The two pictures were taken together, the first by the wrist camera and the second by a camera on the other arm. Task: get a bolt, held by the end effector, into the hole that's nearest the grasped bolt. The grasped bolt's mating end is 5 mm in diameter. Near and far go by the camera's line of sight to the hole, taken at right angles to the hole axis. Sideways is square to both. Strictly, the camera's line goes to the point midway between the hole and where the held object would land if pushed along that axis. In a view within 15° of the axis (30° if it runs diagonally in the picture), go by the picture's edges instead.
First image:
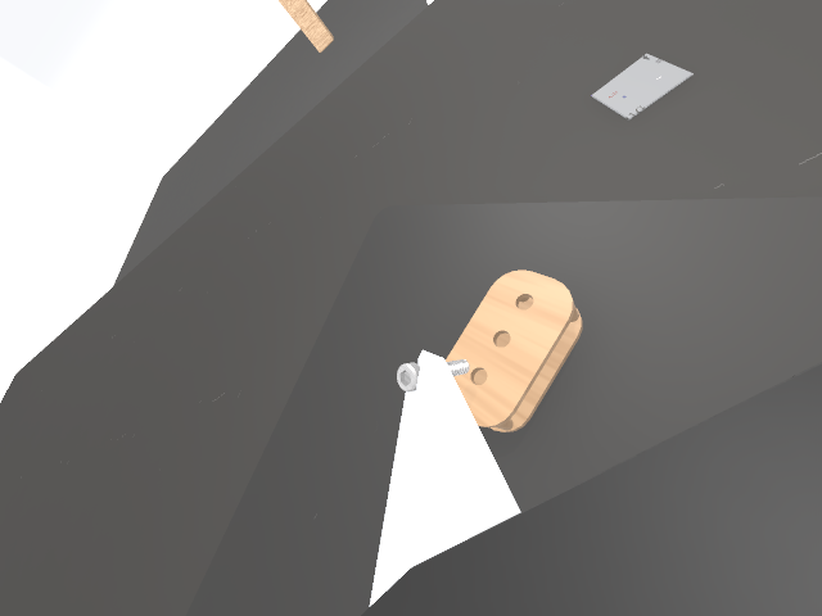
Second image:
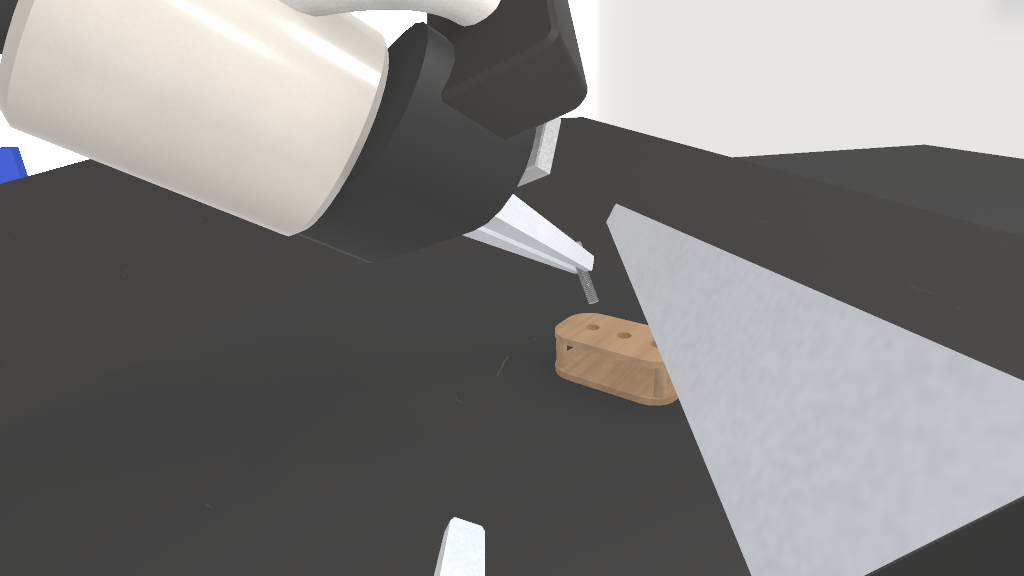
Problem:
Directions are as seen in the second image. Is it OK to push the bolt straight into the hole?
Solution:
Not yet. Swing the bolt's tail end 20.3 degrees to the right and 8.6 degrees nearer to the camera, pivoting on its leading end. Then slide it straight in.
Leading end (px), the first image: x=463, y=366
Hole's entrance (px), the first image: x=478, y=376
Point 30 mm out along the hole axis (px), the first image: x=438, y=353
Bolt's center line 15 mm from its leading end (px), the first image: x=436, y=371
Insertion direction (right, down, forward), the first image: [0.55, 0.38, 0.74]
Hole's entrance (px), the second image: x=592, y=327
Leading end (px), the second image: x=593, y=302
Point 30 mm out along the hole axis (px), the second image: x=593, y=266
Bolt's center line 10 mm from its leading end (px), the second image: x=586, y=281
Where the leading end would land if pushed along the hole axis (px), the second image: x=593, y=327
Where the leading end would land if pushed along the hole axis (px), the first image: x=478, y=374
